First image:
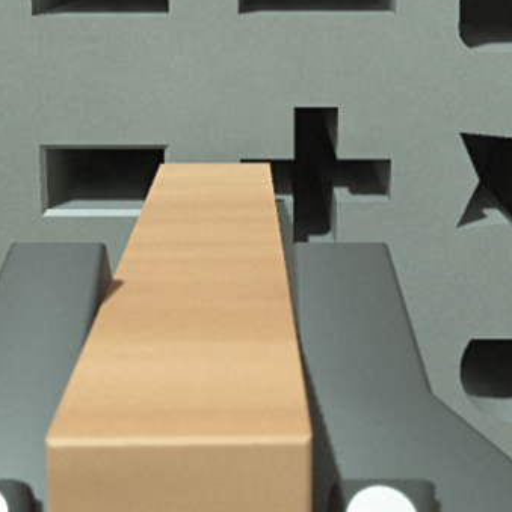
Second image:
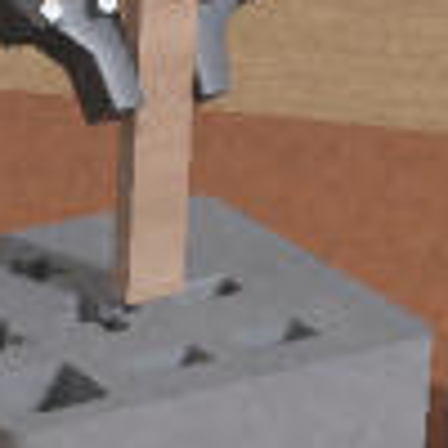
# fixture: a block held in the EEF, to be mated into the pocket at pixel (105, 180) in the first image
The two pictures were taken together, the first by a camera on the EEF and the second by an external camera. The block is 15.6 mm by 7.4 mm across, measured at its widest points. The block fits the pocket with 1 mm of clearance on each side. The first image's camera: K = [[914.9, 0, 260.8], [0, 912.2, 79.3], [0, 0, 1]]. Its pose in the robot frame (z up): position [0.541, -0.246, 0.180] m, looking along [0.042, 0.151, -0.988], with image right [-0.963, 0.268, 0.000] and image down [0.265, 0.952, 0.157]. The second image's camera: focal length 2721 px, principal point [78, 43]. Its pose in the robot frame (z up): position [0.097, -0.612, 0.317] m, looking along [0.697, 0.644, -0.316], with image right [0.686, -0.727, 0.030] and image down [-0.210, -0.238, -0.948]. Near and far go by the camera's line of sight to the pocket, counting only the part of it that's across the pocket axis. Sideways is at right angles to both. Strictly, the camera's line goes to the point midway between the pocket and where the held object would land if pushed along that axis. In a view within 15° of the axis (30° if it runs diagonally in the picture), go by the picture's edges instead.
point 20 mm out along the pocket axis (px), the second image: [207, 213]
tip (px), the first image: [215, 188]
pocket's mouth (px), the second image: [204, 289]
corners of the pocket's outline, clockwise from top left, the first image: [44, 149], [163, 149], [165, 211], [46, 211]
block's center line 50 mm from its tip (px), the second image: [156, 103]
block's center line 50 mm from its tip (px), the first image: [200, 314]
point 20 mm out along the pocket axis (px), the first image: [78, 222]
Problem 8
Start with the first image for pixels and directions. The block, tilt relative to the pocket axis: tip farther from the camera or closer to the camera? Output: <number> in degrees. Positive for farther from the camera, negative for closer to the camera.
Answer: 3
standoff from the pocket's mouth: 2.0 mm
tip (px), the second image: [147, 293]
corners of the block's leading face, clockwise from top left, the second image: [111, 293], [165, 280], [182, 292], [128, 306]
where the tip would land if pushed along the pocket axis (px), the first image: [216, 184]
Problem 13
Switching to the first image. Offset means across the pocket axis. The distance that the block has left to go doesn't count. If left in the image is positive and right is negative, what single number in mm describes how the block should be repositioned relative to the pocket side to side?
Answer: +15.4 mm
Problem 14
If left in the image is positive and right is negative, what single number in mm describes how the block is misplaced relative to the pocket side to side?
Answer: -15.4 mm
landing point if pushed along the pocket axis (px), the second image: [146, 300]
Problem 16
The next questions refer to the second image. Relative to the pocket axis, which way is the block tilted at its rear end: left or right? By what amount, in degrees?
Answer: 0°
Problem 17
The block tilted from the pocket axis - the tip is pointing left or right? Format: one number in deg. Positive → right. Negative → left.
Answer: 0
